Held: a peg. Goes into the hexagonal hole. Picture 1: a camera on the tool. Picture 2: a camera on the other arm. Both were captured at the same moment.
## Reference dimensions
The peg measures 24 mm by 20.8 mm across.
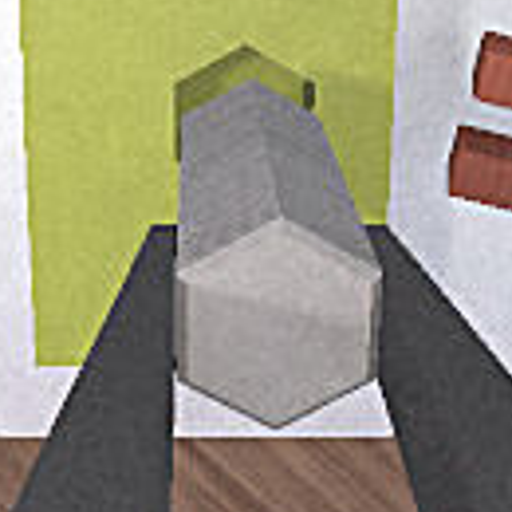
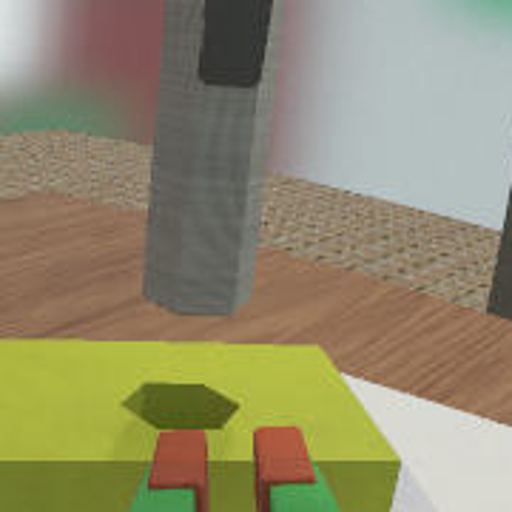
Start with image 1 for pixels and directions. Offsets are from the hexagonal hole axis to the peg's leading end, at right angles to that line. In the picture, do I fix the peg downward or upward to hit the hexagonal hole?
Fix it downward in the picture.
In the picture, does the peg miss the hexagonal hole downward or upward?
It misses upward in the picture.
